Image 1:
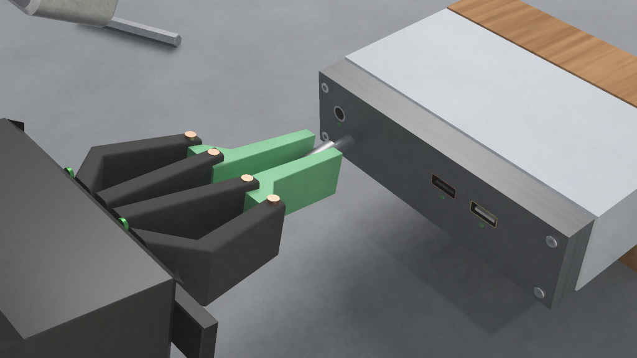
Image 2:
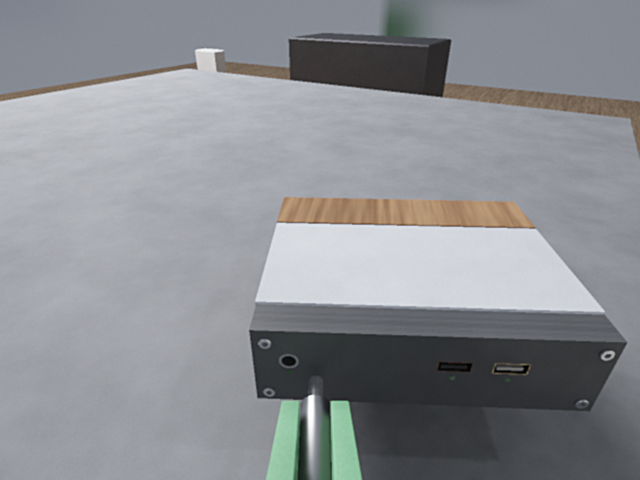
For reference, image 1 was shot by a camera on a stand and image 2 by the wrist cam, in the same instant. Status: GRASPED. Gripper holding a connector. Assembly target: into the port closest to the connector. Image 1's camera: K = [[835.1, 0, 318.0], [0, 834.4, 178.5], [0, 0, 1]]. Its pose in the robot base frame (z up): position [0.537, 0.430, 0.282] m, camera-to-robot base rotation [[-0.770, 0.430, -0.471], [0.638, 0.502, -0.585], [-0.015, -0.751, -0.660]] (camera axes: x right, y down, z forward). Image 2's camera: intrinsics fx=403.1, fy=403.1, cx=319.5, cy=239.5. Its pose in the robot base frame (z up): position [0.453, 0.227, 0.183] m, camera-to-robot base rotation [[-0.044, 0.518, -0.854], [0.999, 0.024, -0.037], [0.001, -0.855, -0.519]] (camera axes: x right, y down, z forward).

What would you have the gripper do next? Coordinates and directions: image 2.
Tilt the connector's back end 2.8° left and 2.9° towards the camera, pivoting on its tip. Shift the connector 10.9 mm left and 5.7 mm towards the camera. Then guide it straight in.
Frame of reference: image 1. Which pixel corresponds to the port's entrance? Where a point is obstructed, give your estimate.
(339, 113)
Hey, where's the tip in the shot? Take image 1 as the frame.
(351, 138)
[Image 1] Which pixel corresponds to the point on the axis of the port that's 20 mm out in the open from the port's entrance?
(303, 132)
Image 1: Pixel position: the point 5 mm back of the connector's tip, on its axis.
(343, 144)
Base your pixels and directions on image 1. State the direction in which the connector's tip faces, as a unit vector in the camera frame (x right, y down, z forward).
[0.74, -0.49, 0.46]
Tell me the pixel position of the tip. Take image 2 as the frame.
(315, 378)
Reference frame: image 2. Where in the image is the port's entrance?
(288, 361)
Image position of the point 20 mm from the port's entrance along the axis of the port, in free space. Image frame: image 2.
(282, 407)
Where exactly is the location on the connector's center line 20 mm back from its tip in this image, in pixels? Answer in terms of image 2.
(315, 428)
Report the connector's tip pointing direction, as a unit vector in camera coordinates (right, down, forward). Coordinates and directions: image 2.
[0.00, -0.56, 0.83]
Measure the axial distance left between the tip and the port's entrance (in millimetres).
2.1
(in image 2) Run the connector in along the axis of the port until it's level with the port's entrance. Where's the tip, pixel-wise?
(316, 374)
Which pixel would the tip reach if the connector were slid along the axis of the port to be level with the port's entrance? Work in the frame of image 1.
(355, 136)
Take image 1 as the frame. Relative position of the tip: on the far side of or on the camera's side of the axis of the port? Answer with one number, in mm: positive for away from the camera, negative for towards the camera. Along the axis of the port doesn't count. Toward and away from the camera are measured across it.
-2.4
